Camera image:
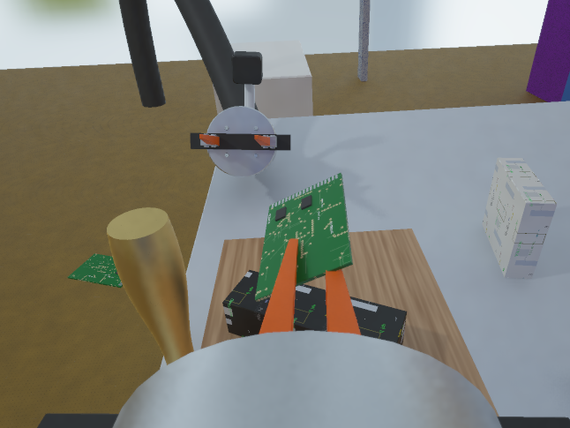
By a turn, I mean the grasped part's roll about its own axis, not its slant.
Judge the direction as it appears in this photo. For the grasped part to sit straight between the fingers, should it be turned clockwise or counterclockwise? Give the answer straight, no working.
Clockwise
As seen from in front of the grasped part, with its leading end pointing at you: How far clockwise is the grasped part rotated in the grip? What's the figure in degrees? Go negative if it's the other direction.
+29
